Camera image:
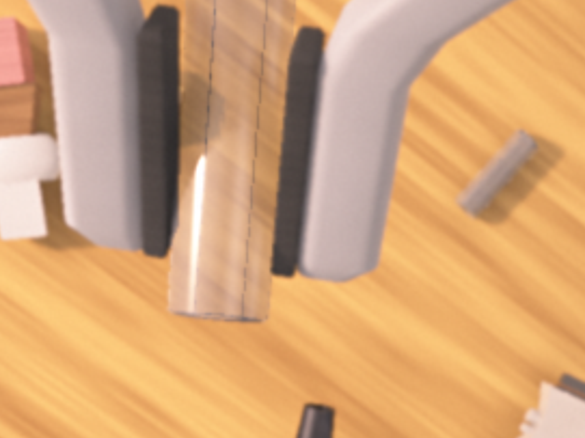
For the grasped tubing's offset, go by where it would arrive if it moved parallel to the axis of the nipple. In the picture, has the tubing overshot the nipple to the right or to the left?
It has overshot to the left.

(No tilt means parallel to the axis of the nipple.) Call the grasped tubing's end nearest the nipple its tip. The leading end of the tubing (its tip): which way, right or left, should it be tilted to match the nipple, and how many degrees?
Left, 3°

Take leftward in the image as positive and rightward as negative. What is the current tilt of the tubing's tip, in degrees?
-3°

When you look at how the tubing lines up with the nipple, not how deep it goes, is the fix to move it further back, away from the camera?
Yes

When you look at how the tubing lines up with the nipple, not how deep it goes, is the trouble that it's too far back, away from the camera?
No

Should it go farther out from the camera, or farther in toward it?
Farther out from the camera, 2.8 mm.

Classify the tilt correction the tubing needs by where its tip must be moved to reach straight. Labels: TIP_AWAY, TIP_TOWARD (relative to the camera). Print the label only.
TIP_AWAY

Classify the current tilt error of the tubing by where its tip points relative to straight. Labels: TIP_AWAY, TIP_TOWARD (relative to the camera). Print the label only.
TIP_TOWARD

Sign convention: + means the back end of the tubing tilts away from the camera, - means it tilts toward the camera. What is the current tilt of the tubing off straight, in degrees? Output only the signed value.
+4
